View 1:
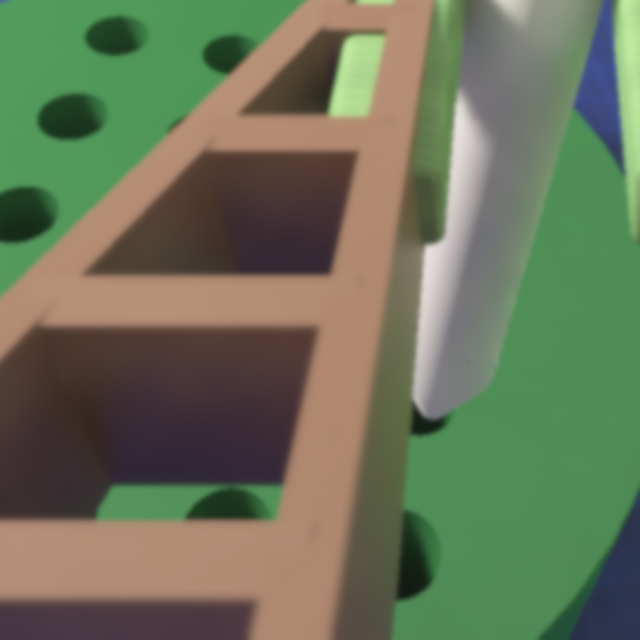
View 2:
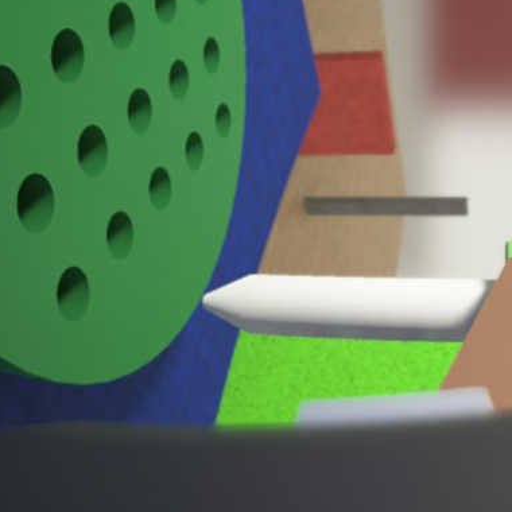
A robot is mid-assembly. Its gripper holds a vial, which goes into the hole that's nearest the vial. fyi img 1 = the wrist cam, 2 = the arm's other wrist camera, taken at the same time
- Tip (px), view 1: (432, 407)
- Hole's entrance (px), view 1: (397, 553)
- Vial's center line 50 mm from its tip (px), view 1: (494, 153)
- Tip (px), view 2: (206, 301)
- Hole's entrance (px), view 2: (73, 293)
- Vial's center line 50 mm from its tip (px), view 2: (418, 310)
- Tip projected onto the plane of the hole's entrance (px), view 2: (75, 292)
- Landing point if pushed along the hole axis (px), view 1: (399, 548)
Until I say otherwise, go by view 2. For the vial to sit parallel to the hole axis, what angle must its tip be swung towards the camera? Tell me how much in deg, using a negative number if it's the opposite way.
0
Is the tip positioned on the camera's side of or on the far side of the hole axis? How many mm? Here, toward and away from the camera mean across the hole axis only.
Far side, 1 mm
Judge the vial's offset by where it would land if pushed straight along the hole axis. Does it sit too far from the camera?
Yes.
